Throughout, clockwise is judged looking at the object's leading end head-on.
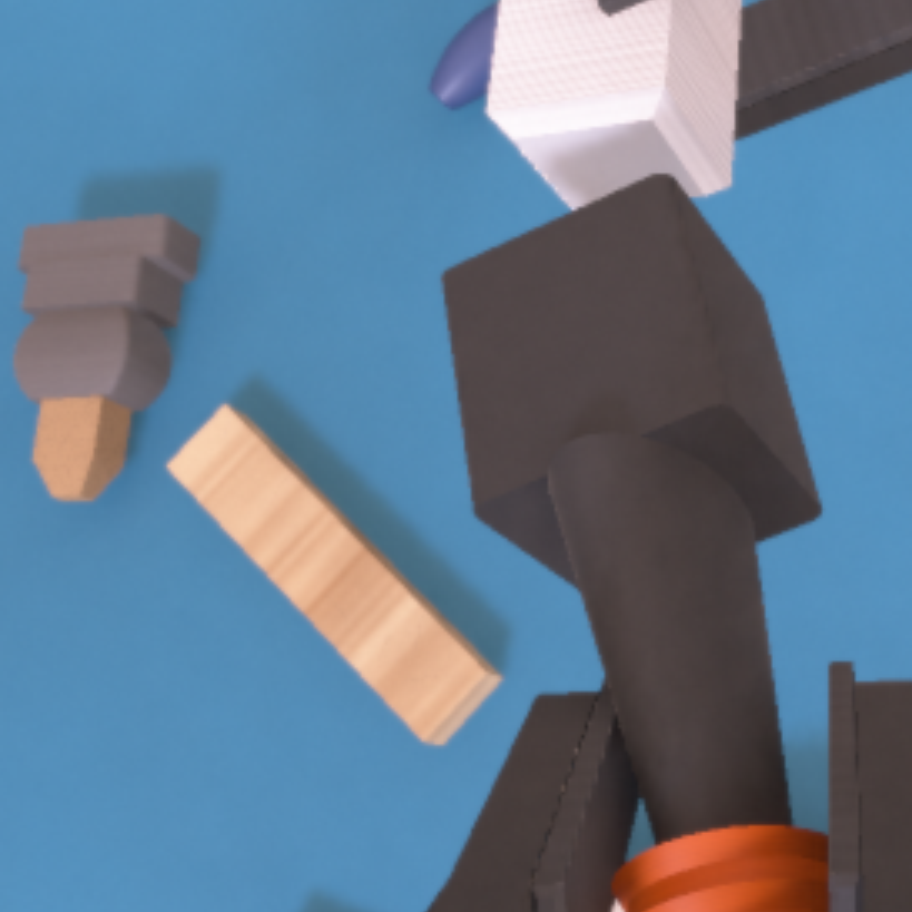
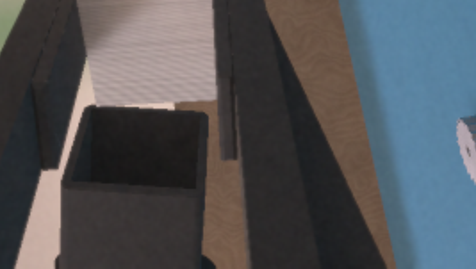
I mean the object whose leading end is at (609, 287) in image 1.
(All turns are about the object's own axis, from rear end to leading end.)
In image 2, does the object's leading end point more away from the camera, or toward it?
toward
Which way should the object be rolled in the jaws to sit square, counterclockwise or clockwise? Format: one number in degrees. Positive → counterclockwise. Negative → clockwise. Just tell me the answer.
19
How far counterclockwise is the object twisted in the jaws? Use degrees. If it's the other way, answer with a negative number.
-19
